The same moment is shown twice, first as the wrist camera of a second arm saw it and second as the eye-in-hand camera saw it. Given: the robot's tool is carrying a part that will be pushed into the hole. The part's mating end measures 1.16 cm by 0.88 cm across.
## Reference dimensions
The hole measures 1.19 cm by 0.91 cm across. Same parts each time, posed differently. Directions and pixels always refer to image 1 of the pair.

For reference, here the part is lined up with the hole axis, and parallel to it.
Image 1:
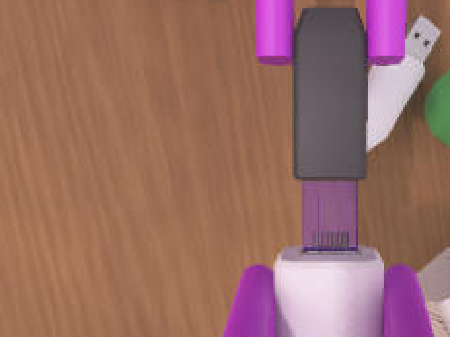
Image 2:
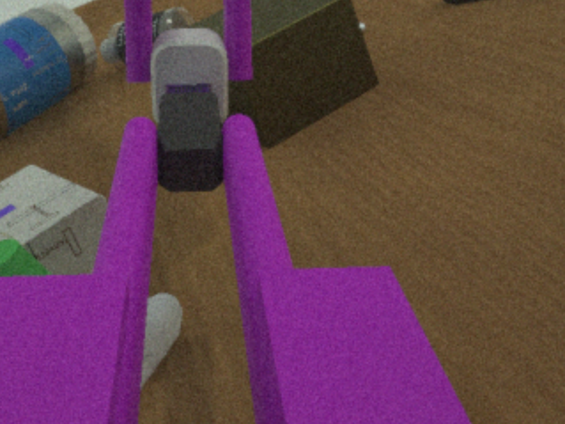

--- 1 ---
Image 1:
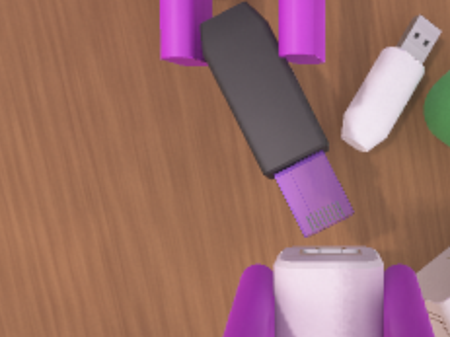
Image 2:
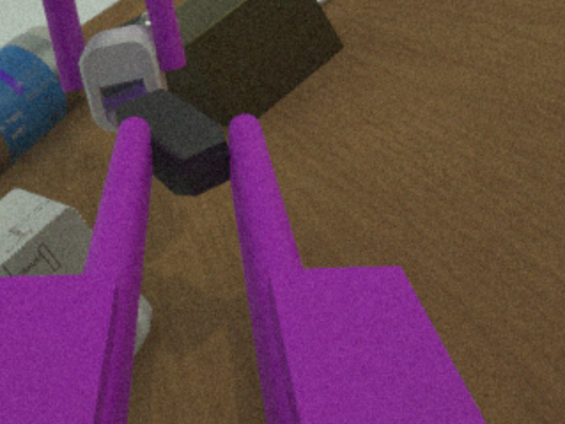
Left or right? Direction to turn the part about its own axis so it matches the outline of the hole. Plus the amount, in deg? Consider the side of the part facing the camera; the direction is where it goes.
0°
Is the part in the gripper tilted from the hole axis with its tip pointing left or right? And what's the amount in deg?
27° right
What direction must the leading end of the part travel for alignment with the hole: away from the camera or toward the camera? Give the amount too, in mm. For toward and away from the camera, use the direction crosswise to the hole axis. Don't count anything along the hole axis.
0 mm
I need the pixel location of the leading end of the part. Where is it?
(330, 225)

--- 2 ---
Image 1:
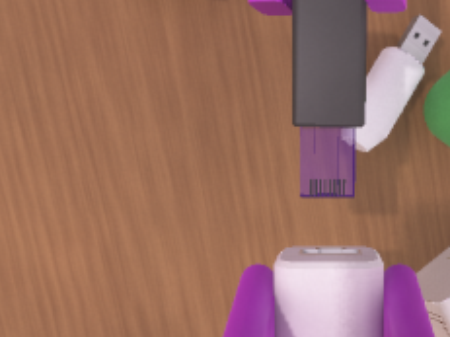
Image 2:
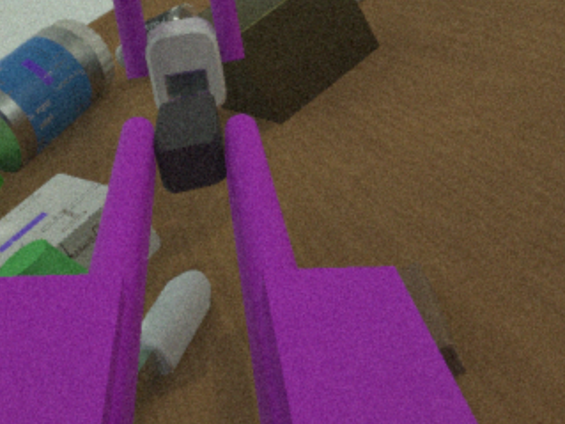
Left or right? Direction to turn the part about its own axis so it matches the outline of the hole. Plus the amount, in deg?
3° left
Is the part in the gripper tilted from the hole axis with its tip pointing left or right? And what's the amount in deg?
1° left
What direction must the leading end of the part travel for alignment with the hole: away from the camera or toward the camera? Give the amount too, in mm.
3 mm toward
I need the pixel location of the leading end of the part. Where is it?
(326, 196)
